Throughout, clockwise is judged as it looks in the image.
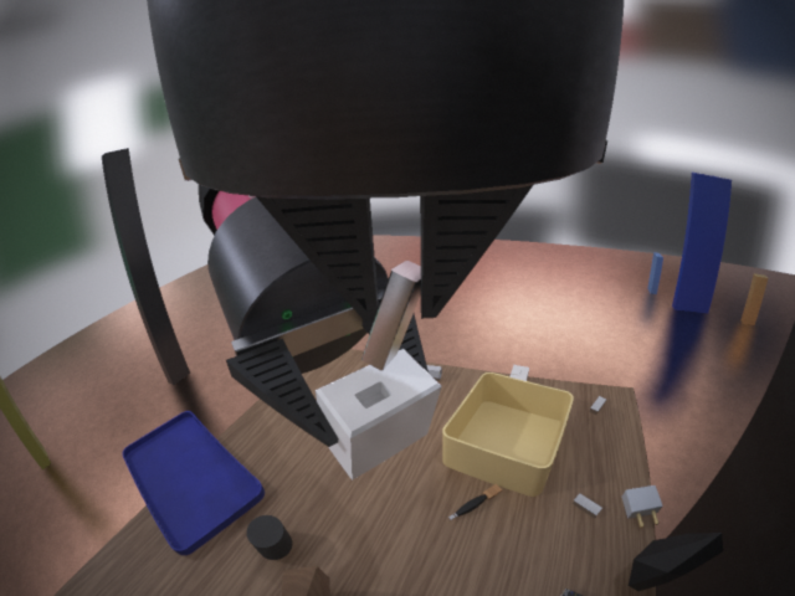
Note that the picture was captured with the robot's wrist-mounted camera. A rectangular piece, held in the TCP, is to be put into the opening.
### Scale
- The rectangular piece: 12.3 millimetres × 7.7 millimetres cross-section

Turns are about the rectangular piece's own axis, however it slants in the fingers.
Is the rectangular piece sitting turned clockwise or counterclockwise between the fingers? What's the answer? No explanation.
Clockwise
